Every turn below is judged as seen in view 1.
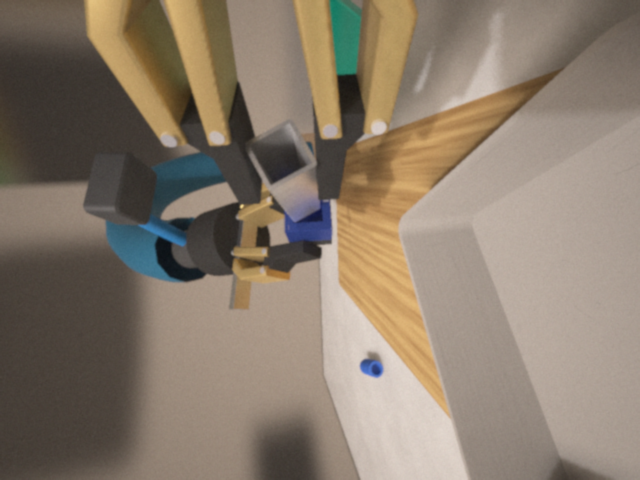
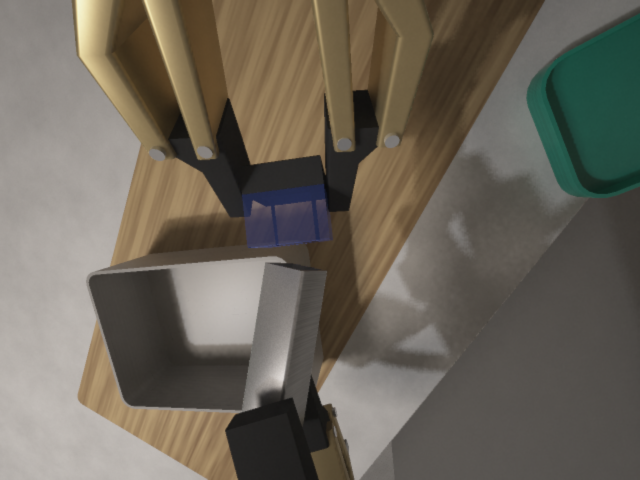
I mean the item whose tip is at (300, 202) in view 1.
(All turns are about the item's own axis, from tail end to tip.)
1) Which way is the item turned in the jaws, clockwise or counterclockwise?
Counterclockwise
